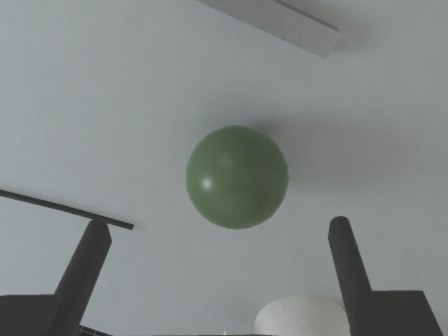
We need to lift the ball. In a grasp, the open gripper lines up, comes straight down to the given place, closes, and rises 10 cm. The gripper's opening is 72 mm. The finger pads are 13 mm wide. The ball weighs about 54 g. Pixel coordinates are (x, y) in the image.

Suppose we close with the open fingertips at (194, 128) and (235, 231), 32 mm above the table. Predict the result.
It's held firmly, and lifts cleanly.
